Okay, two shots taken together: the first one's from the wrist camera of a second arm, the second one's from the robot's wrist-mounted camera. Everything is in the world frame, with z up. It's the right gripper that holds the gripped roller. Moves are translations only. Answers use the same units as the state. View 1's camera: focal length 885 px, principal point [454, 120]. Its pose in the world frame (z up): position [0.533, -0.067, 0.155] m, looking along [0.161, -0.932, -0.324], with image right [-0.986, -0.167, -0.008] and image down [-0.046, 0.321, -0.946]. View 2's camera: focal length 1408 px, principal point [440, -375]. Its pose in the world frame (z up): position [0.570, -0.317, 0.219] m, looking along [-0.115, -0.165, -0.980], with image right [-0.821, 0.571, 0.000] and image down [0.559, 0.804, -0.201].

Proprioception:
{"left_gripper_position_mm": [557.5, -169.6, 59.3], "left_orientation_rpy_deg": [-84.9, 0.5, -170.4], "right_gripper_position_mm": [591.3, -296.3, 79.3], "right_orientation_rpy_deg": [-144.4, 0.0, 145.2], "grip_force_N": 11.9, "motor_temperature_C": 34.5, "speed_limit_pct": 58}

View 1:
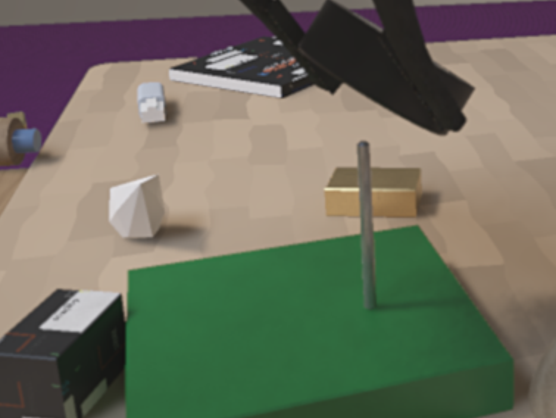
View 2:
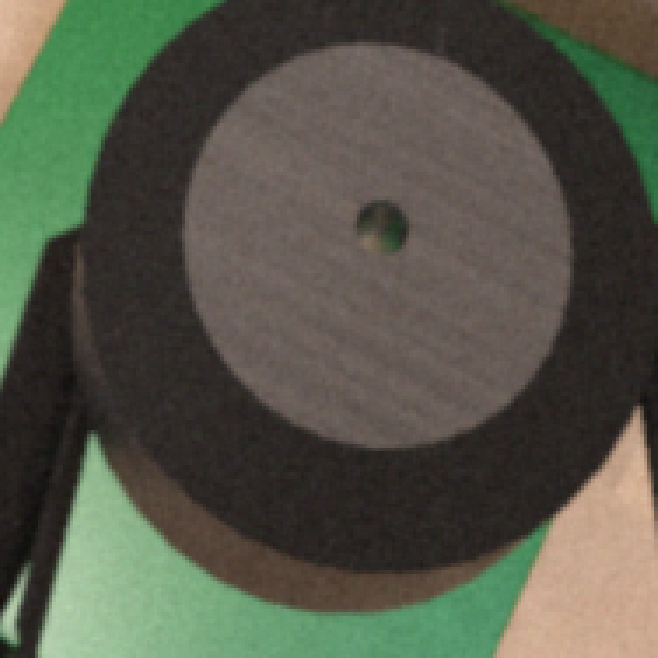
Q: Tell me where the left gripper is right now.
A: [557.5, -169.6, 59.3]

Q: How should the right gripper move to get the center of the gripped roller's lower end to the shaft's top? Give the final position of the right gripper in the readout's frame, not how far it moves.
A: [593.6, -292.7, 65.9]
